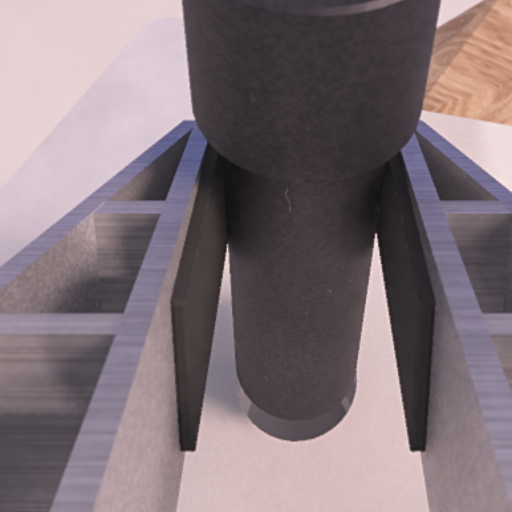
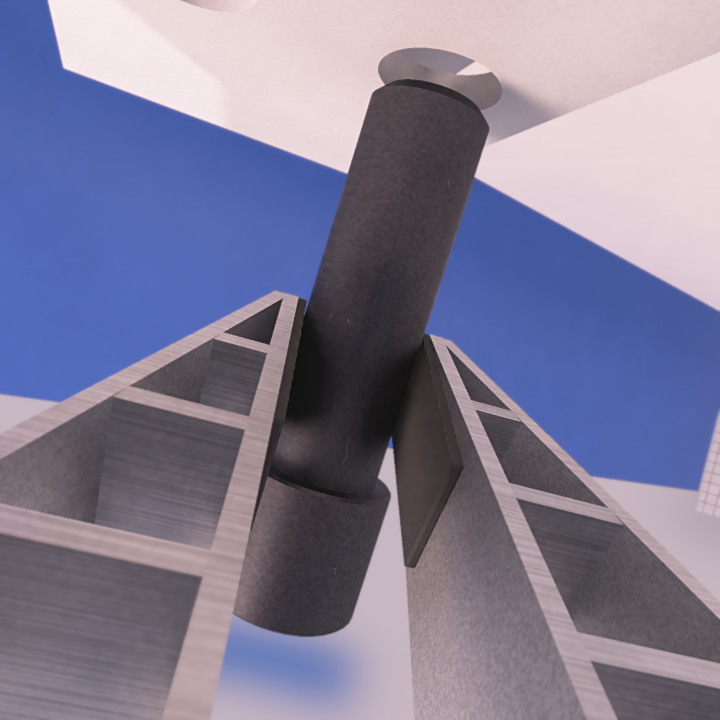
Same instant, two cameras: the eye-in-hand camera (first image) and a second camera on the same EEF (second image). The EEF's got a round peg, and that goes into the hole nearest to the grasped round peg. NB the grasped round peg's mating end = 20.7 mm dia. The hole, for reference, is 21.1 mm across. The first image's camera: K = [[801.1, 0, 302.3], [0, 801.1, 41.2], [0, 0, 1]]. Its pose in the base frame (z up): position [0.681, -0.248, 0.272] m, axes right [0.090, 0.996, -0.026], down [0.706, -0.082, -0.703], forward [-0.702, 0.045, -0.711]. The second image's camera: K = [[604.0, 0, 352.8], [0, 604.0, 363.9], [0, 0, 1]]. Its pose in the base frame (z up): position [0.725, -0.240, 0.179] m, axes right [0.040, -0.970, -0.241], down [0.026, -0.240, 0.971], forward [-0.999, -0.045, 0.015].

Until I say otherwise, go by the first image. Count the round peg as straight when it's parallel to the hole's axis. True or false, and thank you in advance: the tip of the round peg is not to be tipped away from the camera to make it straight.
False
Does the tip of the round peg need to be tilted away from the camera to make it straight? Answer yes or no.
yes
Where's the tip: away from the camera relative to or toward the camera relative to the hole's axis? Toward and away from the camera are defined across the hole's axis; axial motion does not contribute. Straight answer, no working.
away
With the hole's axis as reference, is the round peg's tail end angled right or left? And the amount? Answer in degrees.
right, 3°
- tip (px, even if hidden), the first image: [296, 364]
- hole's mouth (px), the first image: [296, 377]
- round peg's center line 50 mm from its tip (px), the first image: [303, 179]
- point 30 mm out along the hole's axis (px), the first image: [290, 294]
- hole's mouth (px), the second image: [439, 83]
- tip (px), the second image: [433, 103]
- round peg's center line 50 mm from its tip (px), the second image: [345, 385]
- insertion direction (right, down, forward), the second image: [0.24, -0.97, -0.02]
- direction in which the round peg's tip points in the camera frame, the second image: [0.30, -0.95, -0.08]
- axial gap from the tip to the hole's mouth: 3.2 mm
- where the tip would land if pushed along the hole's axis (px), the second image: [437, 85]
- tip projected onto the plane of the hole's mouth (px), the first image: [296, 372]
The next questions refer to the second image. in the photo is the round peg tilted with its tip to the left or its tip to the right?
right
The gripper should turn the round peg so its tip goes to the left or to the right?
So the tip goes to the left.
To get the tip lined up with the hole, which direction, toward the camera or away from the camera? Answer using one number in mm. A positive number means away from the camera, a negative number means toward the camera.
-0.8
